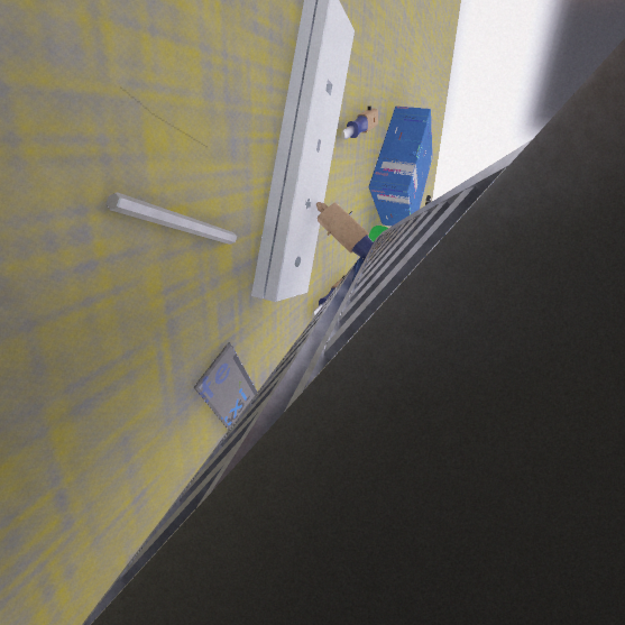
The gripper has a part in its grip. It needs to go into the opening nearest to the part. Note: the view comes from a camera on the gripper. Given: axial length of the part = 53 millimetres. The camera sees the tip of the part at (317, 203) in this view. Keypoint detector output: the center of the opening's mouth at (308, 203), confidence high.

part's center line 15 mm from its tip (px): (342, 226)
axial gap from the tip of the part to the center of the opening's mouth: 1 mm
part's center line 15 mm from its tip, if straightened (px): (350, 208)
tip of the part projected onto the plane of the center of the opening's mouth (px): (316, 202)
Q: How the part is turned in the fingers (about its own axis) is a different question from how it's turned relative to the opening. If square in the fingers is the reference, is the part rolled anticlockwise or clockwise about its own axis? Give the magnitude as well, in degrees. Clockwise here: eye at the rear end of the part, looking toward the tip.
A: Hard to tell from this view: probably between 39° clockwise and 18° anticlockwise. I'd look again from closer, or from another side.
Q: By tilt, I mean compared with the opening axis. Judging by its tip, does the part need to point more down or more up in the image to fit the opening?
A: down
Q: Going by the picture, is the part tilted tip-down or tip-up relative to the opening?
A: tip-up
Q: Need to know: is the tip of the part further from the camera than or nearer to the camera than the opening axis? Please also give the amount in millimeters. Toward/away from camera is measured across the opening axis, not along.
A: 7 mm further
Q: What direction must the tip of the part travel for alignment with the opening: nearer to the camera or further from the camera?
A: nearer
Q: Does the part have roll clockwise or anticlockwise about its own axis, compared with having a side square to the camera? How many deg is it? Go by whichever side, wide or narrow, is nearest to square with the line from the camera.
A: Hard to tell from this view: somewhere between 49° clockwise and 8° anticlockwise. I'd look again from closer, or from another side.
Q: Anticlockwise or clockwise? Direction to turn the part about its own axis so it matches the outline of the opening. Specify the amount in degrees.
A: Can't tell exactly from this view: probably between 17° anticlockwise and 74° anticlockwise. A closer look or another angle would help.
